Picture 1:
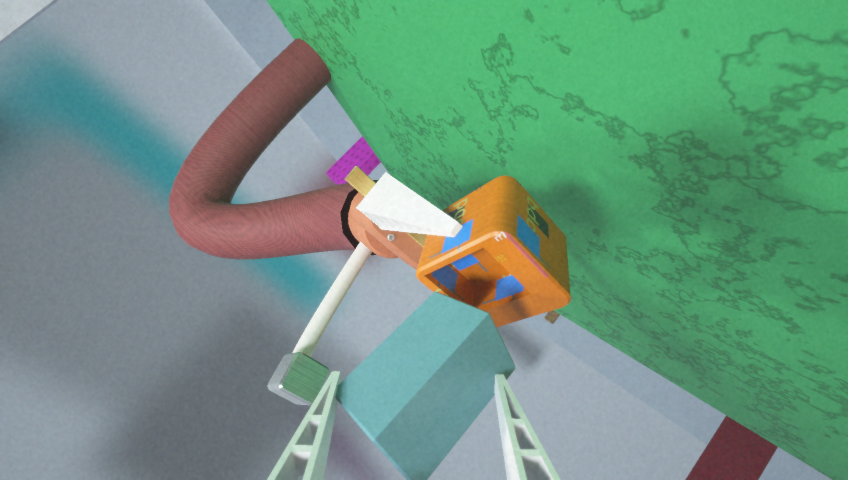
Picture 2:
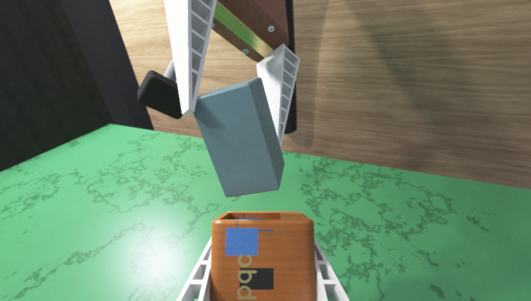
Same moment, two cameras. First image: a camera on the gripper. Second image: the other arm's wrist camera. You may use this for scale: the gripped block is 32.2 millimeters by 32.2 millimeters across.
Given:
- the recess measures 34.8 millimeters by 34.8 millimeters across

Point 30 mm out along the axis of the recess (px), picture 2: (253, 166)
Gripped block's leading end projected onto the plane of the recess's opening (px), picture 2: (257, 215)
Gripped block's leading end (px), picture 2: (257, 180)
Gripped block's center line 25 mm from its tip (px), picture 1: (435, 371)
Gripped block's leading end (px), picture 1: (475, 327)
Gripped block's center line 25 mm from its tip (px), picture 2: (245, 143)
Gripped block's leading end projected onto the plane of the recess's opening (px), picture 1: (480, 287)
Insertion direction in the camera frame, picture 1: [0.21, -0.70, 0.68]
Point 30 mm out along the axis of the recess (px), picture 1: (468, 342)
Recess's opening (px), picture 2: (253, 215)
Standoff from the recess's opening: 21.4 mm

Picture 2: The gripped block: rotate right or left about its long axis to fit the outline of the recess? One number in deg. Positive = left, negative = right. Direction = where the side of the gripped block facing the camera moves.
-14

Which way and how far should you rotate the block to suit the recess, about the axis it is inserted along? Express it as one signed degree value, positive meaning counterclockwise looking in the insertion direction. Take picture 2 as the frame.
+14°
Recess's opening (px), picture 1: (476, 284)
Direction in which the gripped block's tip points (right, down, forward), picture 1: [0.69, -0.61, 0.40]

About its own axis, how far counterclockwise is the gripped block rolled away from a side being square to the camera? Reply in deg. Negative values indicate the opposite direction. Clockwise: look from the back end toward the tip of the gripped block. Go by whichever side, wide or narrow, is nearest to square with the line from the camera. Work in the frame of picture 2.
-20

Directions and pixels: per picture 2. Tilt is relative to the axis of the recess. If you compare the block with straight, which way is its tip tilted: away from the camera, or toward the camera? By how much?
Away from the camera, 29 degrees

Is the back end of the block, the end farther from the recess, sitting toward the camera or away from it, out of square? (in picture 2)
Toward the camera
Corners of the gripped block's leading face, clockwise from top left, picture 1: (438, 292), (489, 312), (514, 364), (463, 338)
